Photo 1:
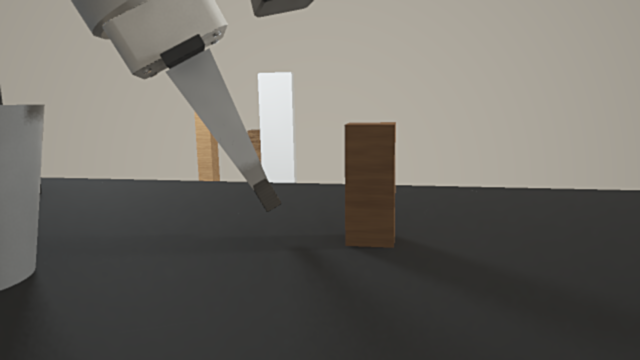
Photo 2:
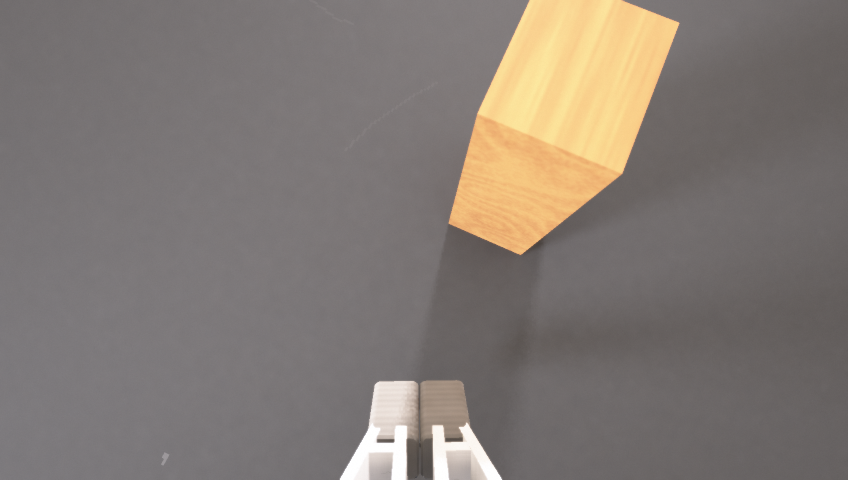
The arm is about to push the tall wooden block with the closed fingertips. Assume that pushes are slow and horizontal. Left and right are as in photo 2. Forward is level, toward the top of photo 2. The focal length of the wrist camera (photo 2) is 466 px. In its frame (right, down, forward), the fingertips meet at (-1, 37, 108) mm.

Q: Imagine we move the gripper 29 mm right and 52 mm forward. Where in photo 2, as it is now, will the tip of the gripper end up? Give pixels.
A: (533, 187)

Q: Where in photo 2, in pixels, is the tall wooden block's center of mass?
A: (528, 153)

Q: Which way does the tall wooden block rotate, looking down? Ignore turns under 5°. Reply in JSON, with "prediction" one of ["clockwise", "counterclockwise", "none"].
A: {"prediction": "counterclockwise"}
